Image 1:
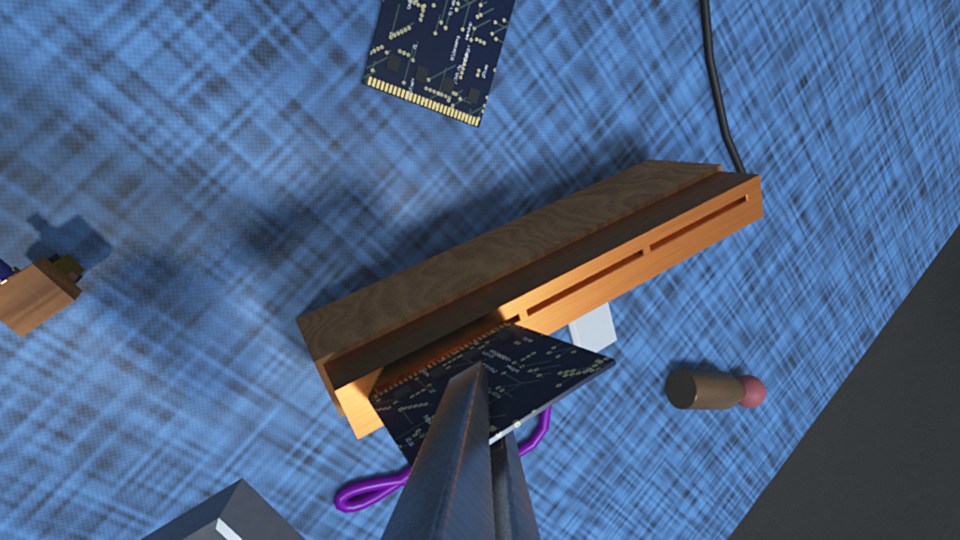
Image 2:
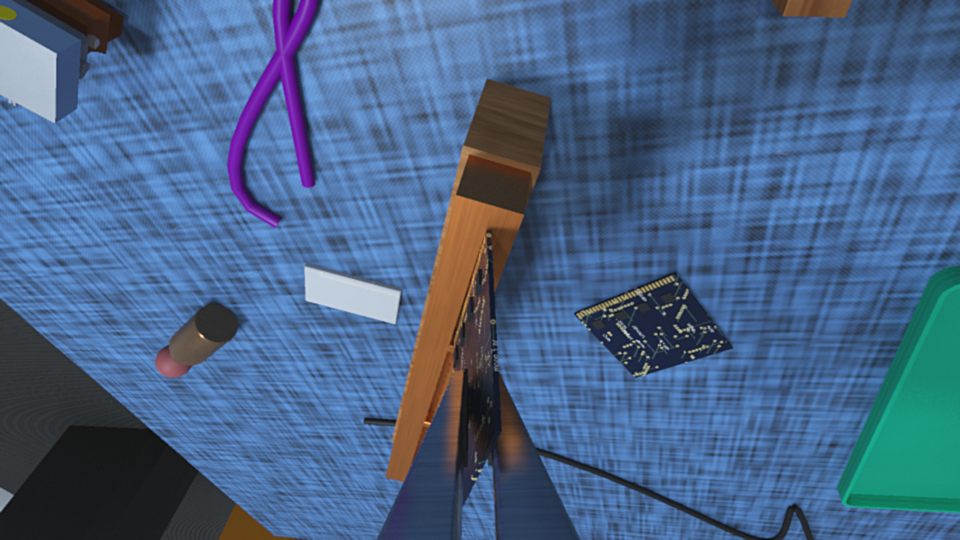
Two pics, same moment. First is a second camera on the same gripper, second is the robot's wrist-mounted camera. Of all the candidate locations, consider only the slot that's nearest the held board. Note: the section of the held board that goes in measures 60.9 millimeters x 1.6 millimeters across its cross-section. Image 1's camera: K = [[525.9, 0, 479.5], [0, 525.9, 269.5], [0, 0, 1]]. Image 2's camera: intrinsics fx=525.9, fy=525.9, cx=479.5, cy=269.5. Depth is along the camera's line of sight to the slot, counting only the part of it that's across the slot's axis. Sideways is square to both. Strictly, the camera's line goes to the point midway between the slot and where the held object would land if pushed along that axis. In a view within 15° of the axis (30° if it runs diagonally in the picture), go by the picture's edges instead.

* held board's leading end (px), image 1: (441, 359)
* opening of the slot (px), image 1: (451, 352)
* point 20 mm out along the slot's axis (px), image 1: (474, 373)
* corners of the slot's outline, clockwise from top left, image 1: (376, 388), (518, 314), (519, 320), (379, 394)
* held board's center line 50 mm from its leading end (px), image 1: (496, 397)
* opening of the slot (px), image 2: (468, 298)
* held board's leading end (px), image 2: (470, 291)
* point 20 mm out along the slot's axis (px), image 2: (458, 341)
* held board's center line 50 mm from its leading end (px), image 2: (471, 418)
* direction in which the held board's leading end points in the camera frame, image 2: [-0.02, -0.73, 0.69]
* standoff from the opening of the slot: 1 mm
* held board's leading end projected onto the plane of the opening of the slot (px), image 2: (470, 289)
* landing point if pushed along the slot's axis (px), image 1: (441, 359)
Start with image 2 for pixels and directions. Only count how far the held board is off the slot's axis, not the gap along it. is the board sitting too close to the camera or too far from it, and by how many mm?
too close to the camera, 5 mm
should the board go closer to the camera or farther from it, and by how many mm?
farther from the camera, 5 mm
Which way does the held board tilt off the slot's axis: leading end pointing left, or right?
left
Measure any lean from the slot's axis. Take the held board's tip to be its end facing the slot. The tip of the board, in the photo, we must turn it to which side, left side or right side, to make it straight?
right
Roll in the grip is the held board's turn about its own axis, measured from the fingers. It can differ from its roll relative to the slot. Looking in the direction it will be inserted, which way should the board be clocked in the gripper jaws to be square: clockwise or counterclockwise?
Counterclockwise
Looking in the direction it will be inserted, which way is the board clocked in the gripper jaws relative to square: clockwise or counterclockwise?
Clockwise
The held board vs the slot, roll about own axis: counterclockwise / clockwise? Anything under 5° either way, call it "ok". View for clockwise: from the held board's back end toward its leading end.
ok
